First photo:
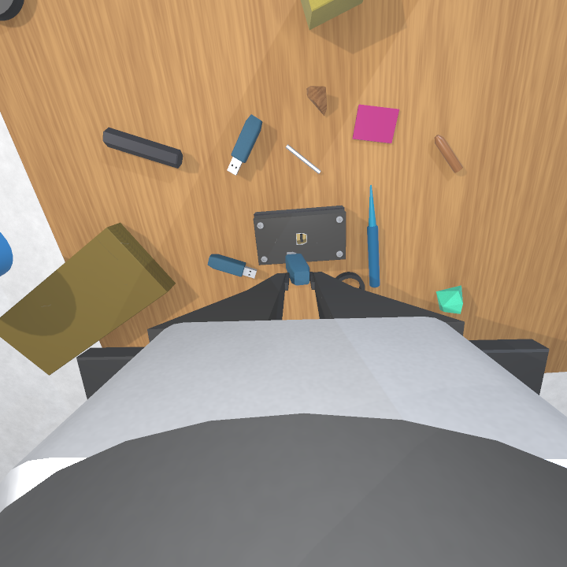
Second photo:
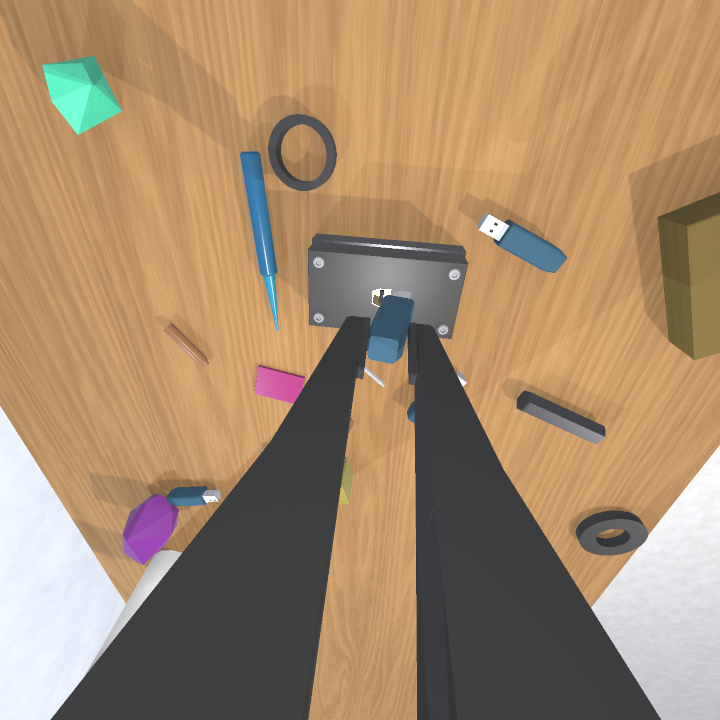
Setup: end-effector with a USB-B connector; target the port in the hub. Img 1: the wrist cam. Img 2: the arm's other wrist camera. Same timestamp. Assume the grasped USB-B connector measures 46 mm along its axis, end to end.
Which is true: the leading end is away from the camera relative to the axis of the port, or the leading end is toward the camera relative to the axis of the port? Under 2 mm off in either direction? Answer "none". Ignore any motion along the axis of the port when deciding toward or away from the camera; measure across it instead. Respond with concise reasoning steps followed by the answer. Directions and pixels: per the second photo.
The second photo: leading end at [401, 299], port at [381, 298]
The first photo: leading end at [291, 256], port at [301, 238]
Let g be the gap along the axis, d the offset away from the second photo's camera, and s the offset to the right in the second photo
s ≈ 9.5 mm
In the second photo it looks -0.4 mm out along the axis: 0.38 g + 0.92 d - 0.07 s = -0.4
In the first photo it looks 12.6 mm out along the axis: 0.25 g - 0.97 d - 0.02 s = 12.6
Solving: g = 20.1 mm, d = -8.0 mm
So: toward
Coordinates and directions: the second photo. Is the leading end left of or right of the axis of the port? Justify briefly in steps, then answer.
Leading end at [401, 299], port at [381, 298]
Gap along the axis ≈ 20.2 mm
Pushed straight in, it lands at [401, 283]
Its miss has a component of 19.5 px right
Scale that way ≈ 2.04 px/mm
Offset = 19.5 / 2.04 = 9.6 mm
So: right
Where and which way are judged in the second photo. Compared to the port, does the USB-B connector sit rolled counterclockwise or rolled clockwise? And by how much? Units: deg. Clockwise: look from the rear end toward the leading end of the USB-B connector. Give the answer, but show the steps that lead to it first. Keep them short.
Across its leading end, its midline runs from [393, 297] to [410, 300]
Matched to the port, that would run from [393, 298] to [410, 300]
So it's rolled about 2° clockwise
So: clockwise, 2°
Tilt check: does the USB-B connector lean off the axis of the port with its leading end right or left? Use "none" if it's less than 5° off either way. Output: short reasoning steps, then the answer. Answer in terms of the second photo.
Leading end at [401, 299]
30 mm back along its center line: [390, 329]
If it were straight, that would be at [402, 330]
The difference has a component of 11.7 px left
At about 2.76 px/mm, that's 11.7 / 2.76 = 4.2 mm
Its rear end leans asin(4.2 / 30) = 8° that way, so its leading end points right
So: right
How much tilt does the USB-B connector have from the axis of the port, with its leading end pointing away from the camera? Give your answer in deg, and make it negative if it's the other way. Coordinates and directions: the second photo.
0
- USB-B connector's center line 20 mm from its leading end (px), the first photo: [295, 265]
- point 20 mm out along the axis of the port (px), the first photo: [302, 245]
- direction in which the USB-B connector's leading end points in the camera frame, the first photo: [-0.12, -0.38, 0.92]
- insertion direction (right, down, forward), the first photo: [0.02, -0.39, 0.92]
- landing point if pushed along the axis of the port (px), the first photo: [291, 249]
